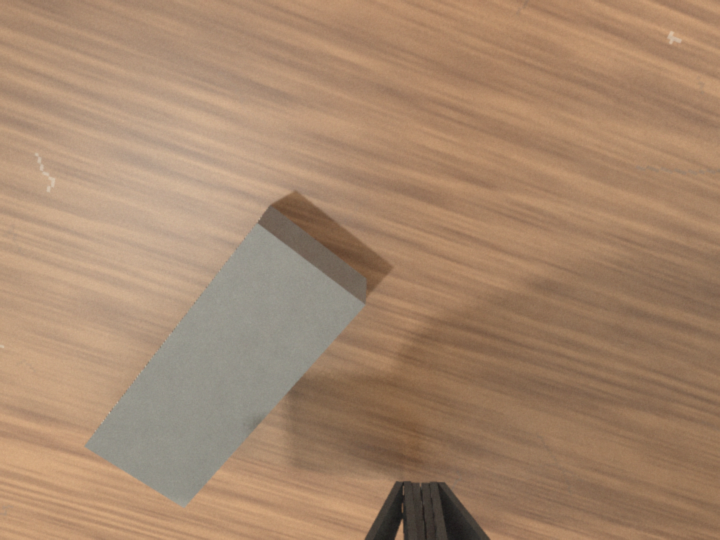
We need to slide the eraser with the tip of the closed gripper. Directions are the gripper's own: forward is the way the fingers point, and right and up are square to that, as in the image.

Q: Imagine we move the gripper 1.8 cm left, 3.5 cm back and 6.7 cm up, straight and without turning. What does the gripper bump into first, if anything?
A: Nothing
